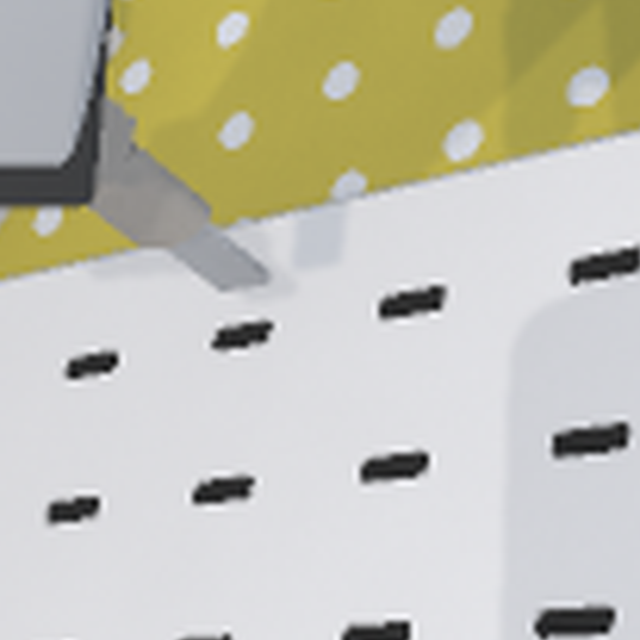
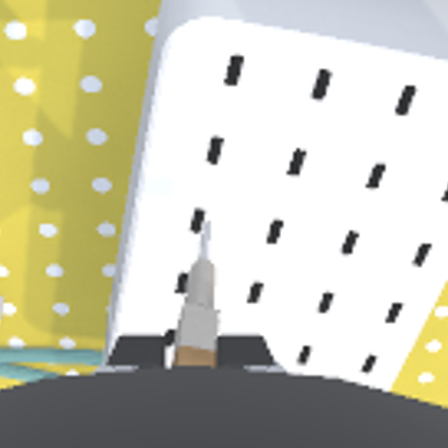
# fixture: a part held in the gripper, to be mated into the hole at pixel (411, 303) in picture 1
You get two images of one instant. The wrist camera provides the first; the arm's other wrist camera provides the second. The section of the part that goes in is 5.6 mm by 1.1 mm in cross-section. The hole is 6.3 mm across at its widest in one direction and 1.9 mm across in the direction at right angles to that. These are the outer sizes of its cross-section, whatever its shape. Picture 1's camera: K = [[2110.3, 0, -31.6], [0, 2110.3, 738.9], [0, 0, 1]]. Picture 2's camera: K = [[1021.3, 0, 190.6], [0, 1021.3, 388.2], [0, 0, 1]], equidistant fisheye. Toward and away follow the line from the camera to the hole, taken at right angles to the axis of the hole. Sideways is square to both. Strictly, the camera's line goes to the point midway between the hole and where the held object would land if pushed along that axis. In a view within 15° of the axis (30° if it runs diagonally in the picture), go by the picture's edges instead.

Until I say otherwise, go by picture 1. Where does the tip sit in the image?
x=246, y=282
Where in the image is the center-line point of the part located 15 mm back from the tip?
x=148, y=205
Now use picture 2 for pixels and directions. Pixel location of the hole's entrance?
x=214, y=150
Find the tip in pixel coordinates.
x=205, y=230
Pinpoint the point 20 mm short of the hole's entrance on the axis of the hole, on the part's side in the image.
x=213, y=223
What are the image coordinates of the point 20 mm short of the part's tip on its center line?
x=198, y=308
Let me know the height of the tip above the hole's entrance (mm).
10.4
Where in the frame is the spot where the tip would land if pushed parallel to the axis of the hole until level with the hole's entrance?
x=206, y=192
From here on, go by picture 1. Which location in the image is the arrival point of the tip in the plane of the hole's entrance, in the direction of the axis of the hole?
x=309, y=326
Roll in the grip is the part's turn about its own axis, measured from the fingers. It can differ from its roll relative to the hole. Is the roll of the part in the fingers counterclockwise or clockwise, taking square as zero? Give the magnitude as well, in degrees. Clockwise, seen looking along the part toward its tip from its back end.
Hard to tell from this view: probably between 15 degrees clockwise and 14 degrees counterclockwise. A closer look or another angle would help.
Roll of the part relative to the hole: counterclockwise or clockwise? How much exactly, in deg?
Hard to tell from this view: probably between 25 degrees clockwise and 4 degrees counterclockwise. A closer look or another angle would help.
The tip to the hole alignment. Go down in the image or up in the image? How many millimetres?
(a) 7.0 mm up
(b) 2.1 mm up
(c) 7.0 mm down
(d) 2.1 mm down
a
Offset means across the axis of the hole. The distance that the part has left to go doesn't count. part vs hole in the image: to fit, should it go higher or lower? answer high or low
high
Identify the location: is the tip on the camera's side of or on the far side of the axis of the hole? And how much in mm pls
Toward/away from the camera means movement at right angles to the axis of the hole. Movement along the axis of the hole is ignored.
8.3 mm to the far side
